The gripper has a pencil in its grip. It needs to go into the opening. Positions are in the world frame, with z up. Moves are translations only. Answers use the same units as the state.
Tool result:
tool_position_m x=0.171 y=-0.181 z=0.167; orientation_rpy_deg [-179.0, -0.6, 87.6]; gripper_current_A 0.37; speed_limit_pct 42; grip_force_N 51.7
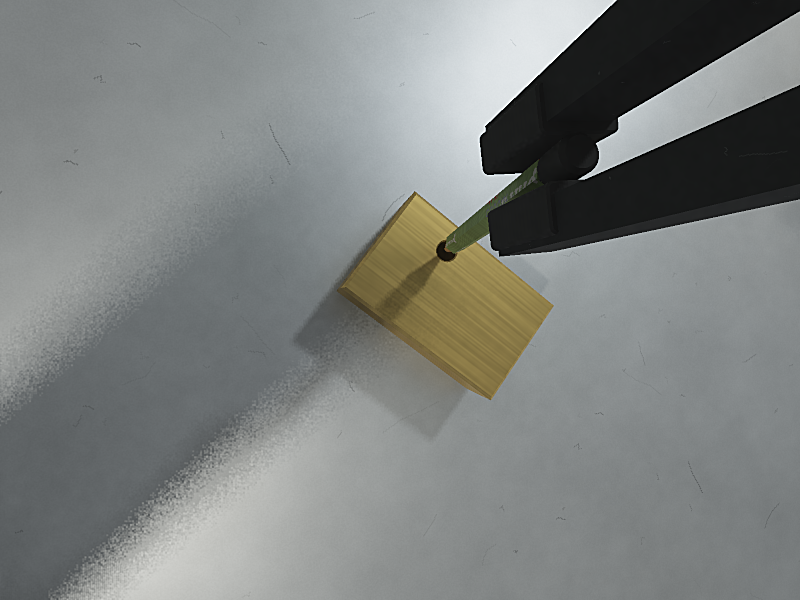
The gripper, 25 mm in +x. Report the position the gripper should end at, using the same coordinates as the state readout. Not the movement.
x=0.196 y=-0.181 z=0.167
